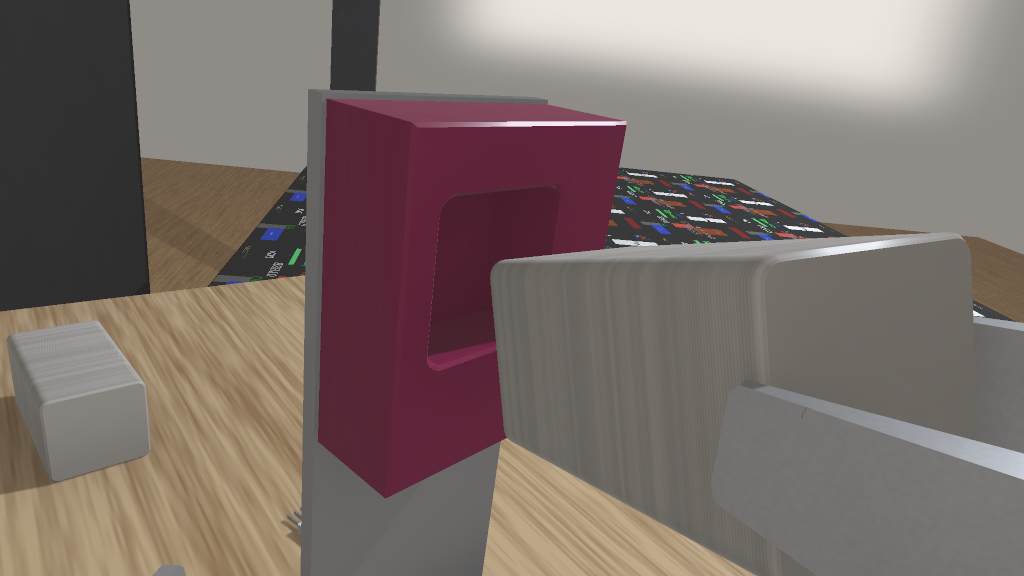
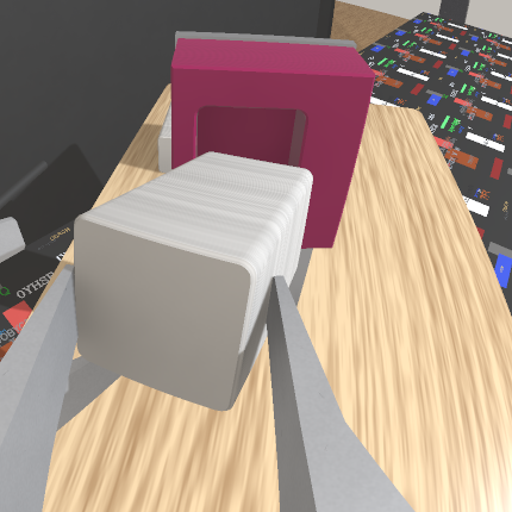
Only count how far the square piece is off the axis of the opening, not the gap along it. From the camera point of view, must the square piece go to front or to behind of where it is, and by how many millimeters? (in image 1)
To front, 3.5 mm
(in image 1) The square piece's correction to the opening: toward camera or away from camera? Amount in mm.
Toward camera, 3.5 mm.
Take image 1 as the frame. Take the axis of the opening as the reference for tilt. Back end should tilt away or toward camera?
away
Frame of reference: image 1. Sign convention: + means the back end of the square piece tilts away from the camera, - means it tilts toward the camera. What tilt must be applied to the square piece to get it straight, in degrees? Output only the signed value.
+29
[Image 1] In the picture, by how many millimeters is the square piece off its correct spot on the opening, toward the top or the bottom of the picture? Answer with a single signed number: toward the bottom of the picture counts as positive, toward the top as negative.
+7.2 mm
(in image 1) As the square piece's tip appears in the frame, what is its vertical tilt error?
Tip tilted down
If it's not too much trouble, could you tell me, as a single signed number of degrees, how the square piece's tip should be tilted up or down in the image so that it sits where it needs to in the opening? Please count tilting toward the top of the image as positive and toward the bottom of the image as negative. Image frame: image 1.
+8°
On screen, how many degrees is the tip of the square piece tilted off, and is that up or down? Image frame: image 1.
8°, down
